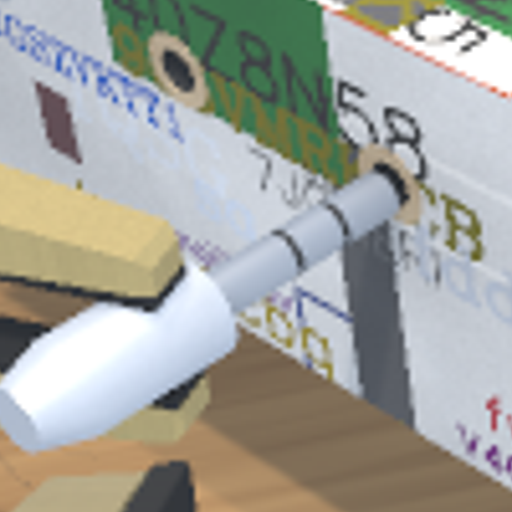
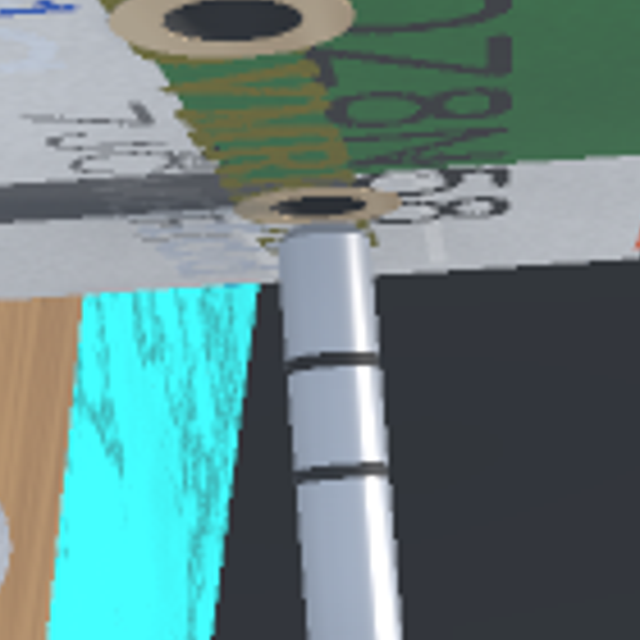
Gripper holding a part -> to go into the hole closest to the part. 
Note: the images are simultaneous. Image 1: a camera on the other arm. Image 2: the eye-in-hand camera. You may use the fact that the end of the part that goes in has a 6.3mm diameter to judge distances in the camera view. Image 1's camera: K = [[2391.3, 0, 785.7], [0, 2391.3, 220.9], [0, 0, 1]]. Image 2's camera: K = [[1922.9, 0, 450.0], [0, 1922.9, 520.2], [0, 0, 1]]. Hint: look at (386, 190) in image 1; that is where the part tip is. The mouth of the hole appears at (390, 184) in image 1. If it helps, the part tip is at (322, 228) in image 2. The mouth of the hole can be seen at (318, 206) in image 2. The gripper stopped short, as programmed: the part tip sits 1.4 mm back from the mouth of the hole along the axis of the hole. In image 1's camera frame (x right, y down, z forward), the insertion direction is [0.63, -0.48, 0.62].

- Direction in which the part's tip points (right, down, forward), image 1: [0.63, -0.46, 0.63]
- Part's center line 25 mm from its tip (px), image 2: (351, 592)
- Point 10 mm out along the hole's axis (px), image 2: (326, 351)
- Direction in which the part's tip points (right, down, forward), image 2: [-0.08, -1.00, 0.05]
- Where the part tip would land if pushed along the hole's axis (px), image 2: (321, 208)
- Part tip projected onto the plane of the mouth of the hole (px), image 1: (394, 185)

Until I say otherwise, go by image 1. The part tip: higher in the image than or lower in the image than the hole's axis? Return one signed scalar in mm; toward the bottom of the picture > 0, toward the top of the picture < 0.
0

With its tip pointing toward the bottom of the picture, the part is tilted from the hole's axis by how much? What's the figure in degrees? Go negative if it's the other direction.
+1

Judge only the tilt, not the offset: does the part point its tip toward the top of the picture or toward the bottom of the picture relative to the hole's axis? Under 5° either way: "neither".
neither

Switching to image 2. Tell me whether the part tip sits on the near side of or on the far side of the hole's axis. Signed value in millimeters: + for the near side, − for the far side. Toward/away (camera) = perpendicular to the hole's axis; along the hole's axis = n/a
-1
